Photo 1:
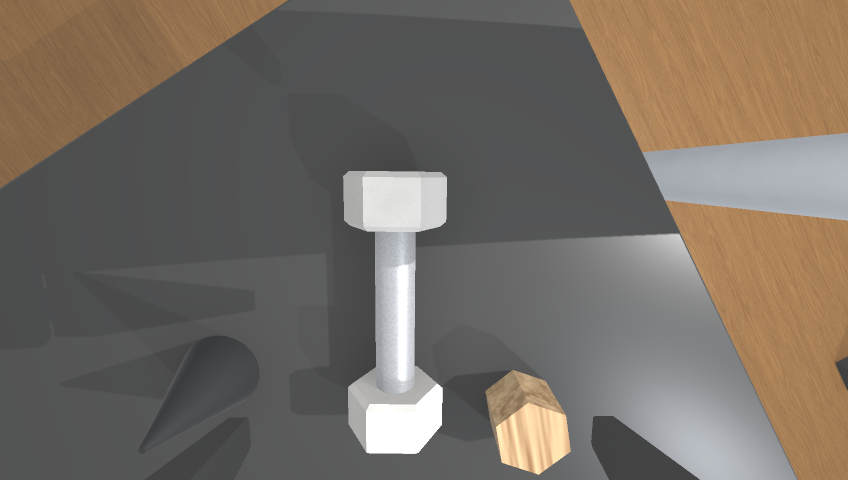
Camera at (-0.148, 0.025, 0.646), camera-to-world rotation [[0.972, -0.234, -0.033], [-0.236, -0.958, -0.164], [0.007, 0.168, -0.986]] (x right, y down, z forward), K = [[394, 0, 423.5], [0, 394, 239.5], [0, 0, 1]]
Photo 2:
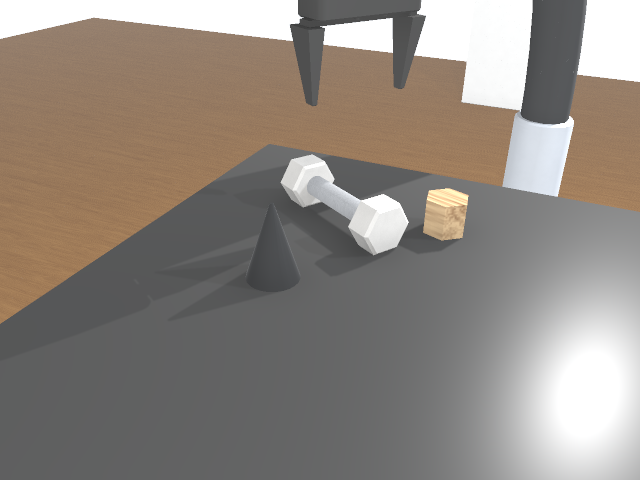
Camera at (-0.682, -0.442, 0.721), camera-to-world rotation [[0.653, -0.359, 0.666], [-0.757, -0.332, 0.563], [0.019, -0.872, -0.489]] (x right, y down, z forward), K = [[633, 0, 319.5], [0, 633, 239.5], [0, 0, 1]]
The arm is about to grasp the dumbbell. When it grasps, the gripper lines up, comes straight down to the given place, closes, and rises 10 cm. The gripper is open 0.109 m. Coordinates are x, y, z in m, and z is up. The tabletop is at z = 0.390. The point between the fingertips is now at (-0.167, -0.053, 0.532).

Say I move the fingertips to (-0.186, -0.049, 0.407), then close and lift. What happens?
It's held firmly, and lifts cleanly.
